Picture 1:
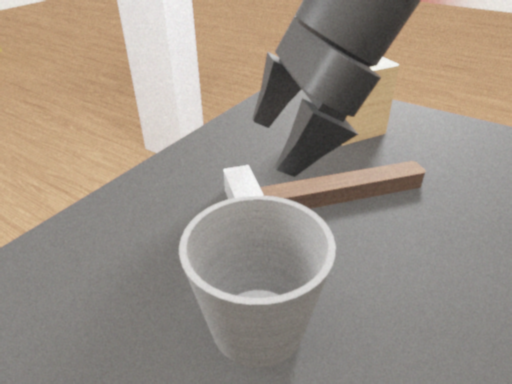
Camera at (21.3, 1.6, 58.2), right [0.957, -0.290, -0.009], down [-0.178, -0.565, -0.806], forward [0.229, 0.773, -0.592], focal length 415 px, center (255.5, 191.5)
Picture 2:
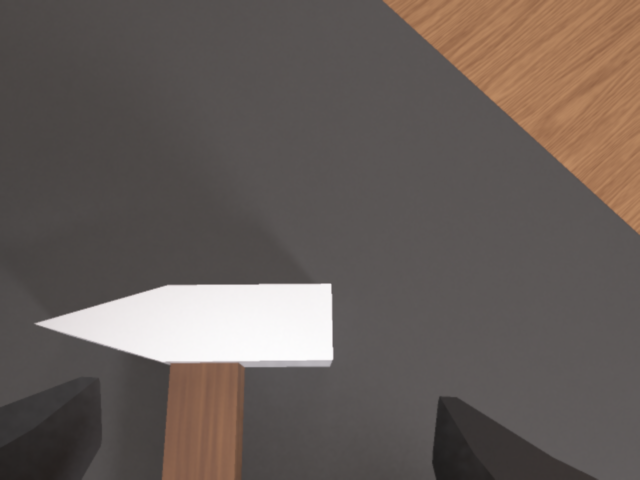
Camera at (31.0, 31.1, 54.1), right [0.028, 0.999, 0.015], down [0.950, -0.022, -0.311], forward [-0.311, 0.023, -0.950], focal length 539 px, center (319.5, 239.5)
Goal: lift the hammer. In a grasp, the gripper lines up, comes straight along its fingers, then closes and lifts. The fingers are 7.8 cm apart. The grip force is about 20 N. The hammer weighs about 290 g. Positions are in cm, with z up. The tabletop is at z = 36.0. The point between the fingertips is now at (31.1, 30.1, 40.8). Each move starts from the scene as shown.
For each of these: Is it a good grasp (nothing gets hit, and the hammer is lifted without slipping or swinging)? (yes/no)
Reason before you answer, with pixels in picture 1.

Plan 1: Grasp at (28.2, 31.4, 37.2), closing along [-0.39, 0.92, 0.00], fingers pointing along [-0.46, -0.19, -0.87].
Open fingertips: (210, 161) and (263, 199)
Their height above the table: 1.2 cm
Way in: a finger hits the hammer at (274, 189).
Answer: no

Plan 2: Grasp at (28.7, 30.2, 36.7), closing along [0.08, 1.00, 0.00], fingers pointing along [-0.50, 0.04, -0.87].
Open fingertips: (236, 167) and (253, 218)
Their height above the table: 0.7 cm
Way in: a finger hits the hammer at (264, 201).
Answer: no

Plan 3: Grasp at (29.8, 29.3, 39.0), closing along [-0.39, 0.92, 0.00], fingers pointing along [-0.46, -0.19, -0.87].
Open fingertips: (230, 153) and (290, 193)
Their height above the table: 3.0 cm
Way in: clear.
Between the pads: nothing. They close 0.4 cm short of it.
Answer: no

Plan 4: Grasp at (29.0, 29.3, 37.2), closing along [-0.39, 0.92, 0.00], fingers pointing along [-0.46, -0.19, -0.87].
Open fingertips: (223, 171) and (281, 212)
Their height above the table: 1.2 cm
Way in: clear.
The fingers overlap it by 1.5 cm from their tips.
Width at the pads: 6.0 cm
Once gripped, the pads press on it about 20° from head-on.
Weight: about 290 g
Center of mass: (256, 198)
The pads can hold that.
Answer: yes

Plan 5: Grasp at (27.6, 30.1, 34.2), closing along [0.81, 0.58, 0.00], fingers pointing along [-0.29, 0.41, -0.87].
Open fingertips: (204, 238) and (259, 194)
Their height above the table: -1.8 cm
Way in: a finger hits the cup at (256, 196).
Answer: no
